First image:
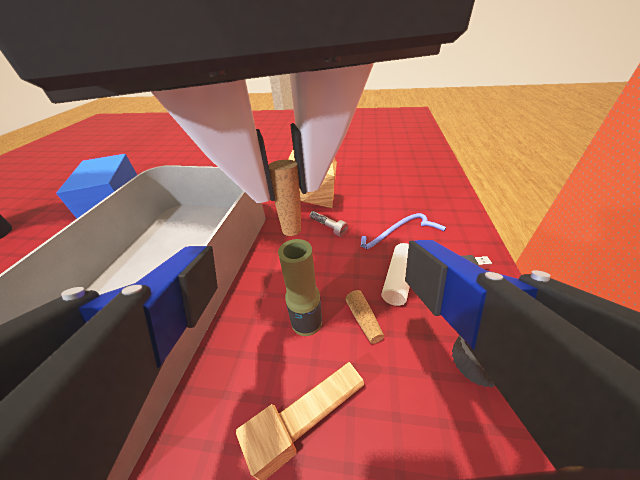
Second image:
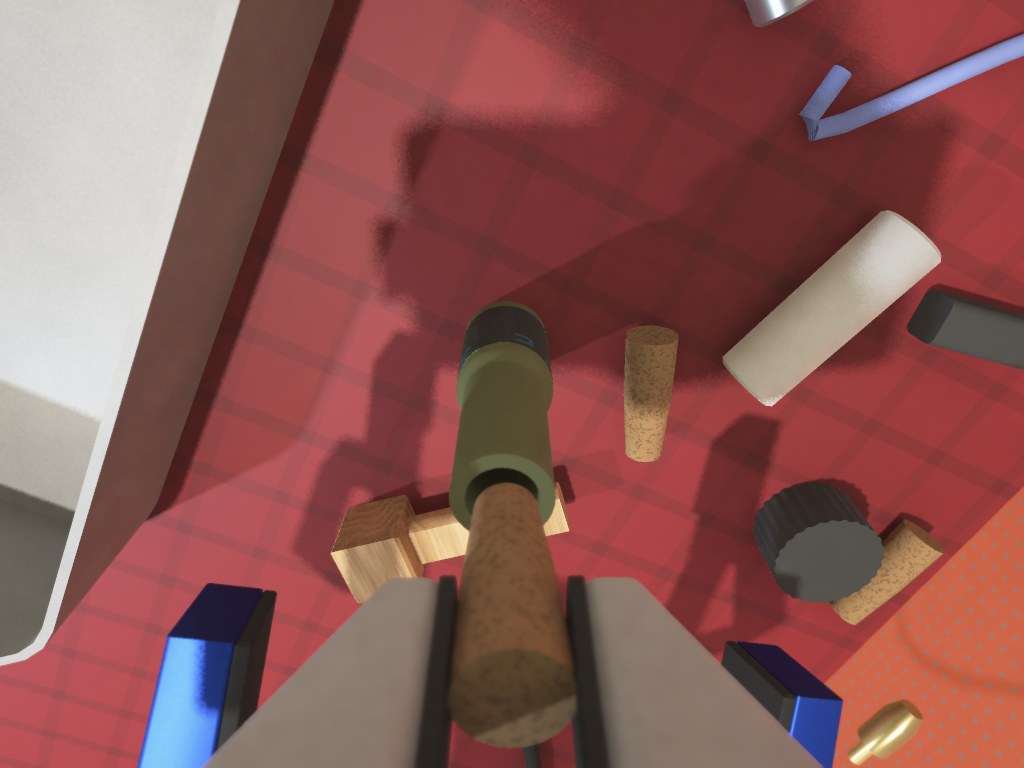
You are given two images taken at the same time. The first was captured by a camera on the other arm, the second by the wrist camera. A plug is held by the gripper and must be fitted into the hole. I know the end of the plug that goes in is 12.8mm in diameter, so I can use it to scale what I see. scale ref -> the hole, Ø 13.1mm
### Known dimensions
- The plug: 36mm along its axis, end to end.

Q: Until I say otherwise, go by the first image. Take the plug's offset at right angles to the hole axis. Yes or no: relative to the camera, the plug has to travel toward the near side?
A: Yes
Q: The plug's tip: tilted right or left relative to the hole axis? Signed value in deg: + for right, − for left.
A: -1
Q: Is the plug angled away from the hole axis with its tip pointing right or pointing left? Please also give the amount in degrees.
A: Left, 1°
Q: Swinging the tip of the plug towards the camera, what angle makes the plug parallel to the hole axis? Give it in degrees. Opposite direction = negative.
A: -6
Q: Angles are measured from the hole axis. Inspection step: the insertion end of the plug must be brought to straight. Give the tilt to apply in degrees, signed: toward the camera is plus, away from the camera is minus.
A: -6°
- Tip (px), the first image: [291, 230]
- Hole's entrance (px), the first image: [295, 250]
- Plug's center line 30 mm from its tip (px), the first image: [284, 177]
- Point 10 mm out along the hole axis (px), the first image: [292, 236]
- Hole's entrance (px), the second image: [502, 499]
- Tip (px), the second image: [505, 511]
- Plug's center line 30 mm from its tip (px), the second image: [511, 655]
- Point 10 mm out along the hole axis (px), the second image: [501, 537]
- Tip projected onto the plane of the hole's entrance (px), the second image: [506, 474]
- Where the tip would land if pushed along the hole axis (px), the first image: [294, 244]
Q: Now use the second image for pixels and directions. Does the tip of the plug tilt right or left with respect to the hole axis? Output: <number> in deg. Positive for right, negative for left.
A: -2
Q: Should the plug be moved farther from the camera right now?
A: Yes
